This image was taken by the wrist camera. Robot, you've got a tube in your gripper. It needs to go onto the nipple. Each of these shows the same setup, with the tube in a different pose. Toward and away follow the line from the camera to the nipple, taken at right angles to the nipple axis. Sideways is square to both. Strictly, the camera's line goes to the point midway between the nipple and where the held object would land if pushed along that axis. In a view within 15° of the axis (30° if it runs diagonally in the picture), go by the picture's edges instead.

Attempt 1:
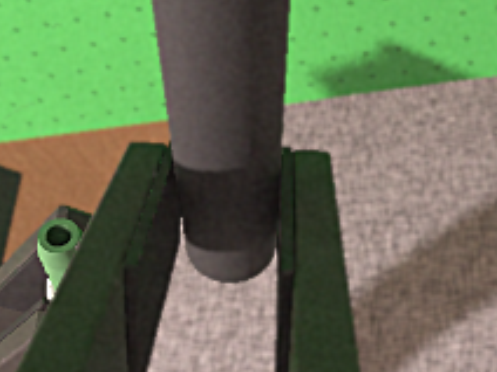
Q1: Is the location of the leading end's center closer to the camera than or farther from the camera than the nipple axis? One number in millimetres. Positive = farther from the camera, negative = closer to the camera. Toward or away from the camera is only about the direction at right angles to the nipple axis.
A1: -7.1
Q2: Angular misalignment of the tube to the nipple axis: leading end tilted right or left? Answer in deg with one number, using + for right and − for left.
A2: 0
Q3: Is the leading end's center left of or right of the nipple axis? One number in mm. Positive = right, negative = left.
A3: 23.0

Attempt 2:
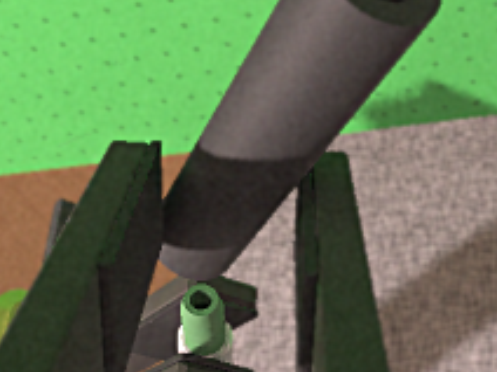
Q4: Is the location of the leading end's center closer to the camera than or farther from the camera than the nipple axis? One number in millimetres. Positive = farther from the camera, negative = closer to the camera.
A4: -0.1
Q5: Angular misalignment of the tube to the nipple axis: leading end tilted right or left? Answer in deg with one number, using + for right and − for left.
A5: -21

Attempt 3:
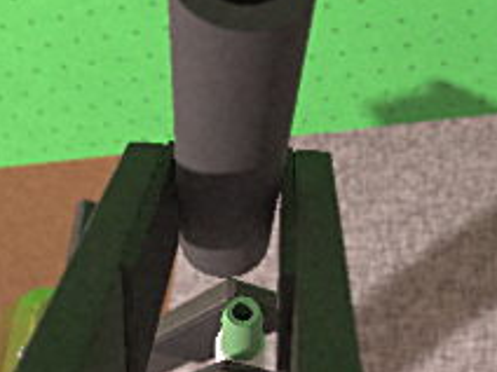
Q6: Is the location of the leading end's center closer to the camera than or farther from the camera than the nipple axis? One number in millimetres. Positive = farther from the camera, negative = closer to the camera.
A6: 0.2
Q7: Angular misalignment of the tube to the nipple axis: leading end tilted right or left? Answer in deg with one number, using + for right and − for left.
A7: -2
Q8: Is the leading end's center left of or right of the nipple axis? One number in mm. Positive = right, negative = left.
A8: -2.7

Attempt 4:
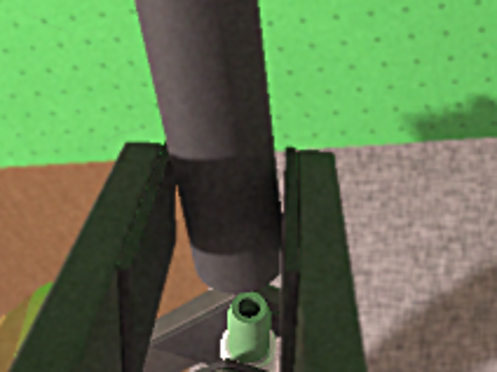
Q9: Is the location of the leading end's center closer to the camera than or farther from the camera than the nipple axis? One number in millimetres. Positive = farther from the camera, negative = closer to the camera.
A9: -1.3
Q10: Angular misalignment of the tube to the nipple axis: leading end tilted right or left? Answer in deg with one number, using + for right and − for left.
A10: 6
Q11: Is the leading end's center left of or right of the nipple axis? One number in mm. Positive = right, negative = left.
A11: -1.2

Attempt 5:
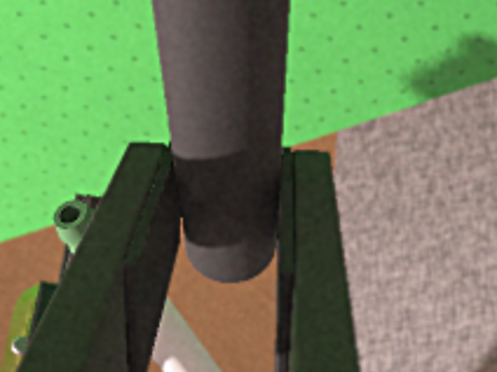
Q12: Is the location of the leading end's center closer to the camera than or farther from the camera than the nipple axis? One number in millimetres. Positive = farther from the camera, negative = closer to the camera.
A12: -26.0
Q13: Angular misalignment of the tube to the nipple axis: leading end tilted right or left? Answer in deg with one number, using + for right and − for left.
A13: -11
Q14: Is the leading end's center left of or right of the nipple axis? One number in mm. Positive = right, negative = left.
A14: 17.4

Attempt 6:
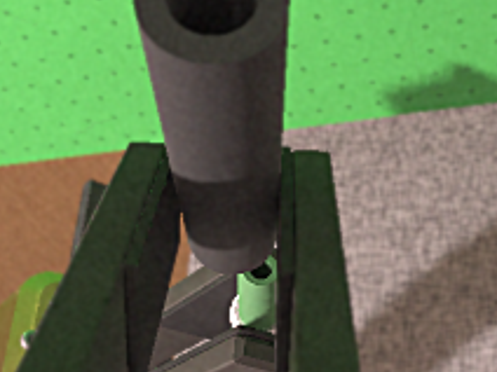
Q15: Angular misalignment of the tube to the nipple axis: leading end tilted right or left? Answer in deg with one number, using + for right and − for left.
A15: 1
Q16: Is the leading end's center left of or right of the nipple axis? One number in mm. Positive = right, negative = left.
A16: -4.2

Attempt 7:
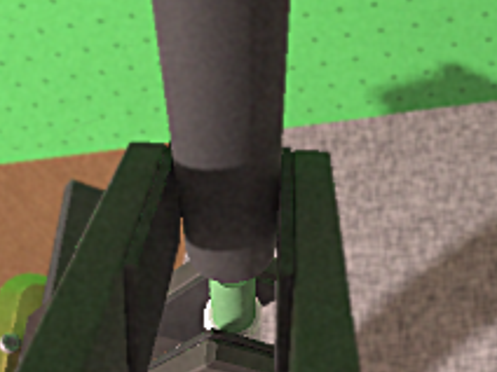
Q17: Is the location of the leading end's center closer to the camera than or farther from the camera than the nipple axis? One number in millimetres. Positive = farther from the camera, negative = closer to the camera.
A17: 0.0
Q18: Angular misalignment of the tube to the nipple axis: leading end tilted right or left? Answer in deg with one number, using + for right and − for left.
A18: 0
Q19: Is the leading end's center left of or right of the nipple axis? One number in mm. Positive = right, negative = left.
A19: 0.0

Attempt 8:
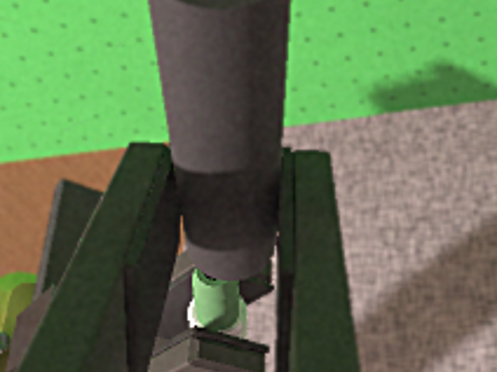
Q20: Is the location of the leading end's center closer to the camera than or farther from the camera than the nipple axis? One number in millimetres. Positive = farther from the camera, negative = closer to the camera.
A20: -0.3
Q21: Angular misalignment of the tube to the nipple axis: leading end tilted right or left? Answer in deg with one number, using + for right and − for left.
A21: 0
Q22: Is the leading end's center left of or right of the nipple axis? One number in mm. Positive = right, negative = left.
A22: 2.7
